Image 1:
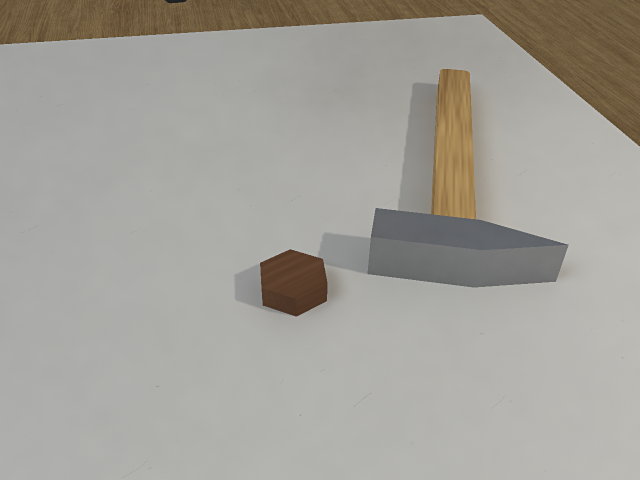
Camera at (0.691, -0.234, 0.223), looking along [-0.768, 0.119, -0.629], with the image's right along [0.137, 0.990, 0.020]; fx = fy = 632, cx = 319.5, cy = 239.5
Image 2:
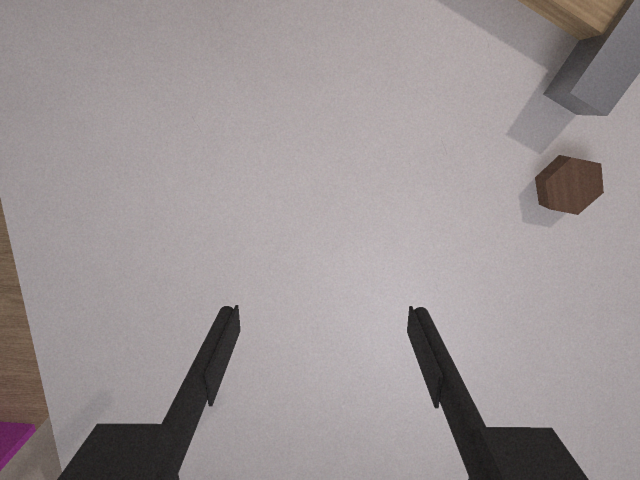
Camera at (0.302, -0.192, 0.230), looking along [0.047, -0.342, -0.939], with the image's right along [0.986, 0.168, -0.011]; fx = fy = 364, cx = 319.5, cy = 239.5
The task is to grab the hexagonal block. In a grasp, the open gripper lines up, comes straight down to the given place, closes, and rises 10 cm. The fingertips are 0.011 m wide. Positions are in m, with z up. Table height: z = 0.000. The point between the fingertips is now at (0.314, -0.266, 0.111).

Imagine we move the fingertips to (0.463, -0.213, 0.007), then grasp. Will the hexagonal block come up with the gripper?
Yes

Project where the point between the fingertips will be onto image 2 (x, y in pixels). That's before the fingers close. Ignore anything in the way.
(575, 188)

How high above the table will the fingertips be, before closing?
0.007 m

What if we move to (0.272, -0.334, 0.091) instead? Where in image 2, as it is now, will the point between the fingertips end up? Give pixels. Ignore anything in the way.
(213, 400)

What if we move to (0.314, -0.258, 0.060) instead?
(326, 248)
